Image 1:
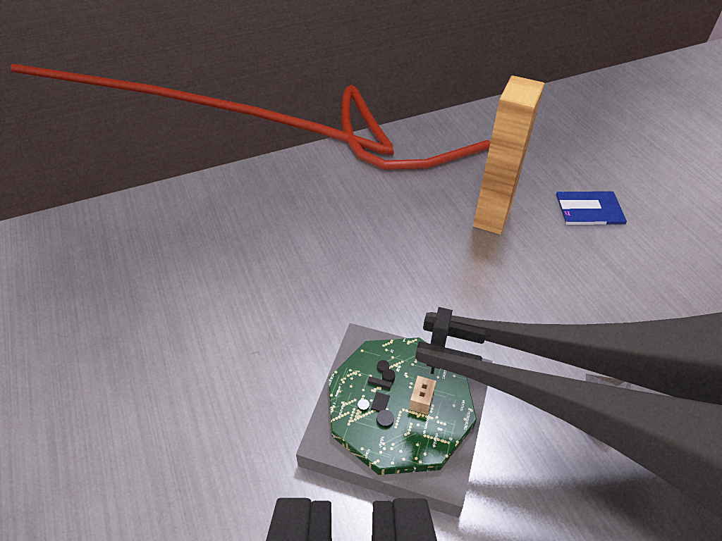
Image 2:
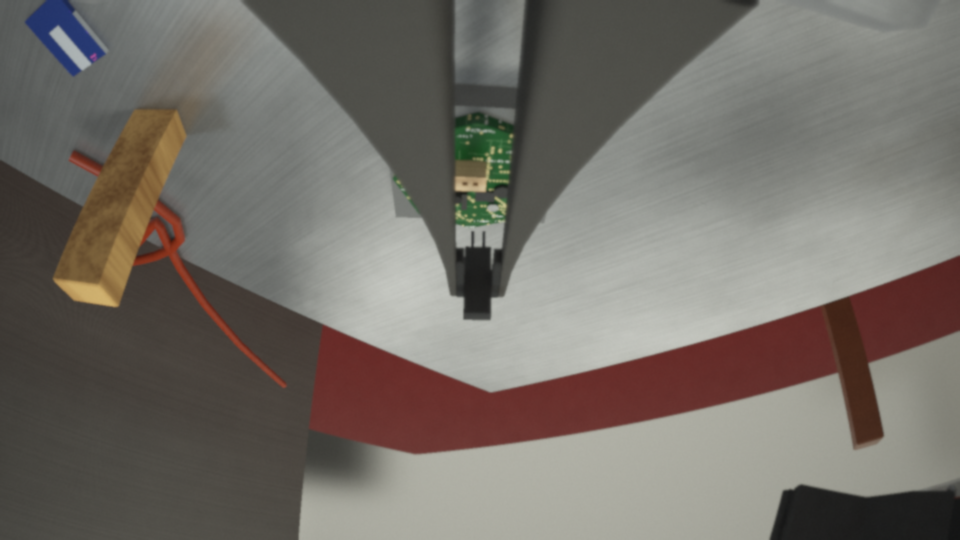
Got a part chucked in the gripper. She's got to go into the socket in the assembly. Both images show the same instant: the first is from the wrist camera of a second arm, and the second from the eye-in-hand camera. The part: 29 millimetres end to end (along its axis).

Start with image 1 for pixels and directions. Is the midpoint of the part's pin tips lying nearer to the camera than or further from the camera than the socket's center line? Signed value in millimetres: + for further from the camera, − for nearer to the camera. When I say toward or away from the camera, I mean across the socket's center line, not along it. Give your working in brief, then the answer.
Image 1: tip at [433, 368], socket at [423, 390]
Image 2: tip at [478, 232], socket at [470, 184]
Let g be the gap along the axis, d the offset away from image 1's camera, and s the offset to the right in image 1
s ≈ 2.1 mm
In image 1 it looks 7.9 mm out along the axis: 0.5 g + 0.87 d - 0.01 s = 7.9
In image 2 it looks 14.8 mm out along the axis: 0.77 g + 0.04 d - 0.64 s = 14.8
Solving: g = 21.1 mm, d = -3.0 mm
Answer: -3.0

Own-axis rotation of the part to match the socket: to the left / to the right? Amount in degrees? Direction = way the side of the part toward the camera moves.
2° left
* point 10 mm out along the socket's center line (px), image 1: [425, 376]
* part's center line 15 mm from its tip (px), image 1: [438, 344]
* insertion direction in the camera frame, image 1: [0.00, 0.65, 0.76]
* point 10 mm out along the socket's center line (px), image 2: [469, 207]
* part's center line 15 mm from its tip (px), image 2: [477, 273]
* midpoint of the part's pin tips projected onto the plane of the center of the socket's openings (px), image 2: [479, 180]
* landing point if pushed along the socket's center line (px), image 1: [427, 398]
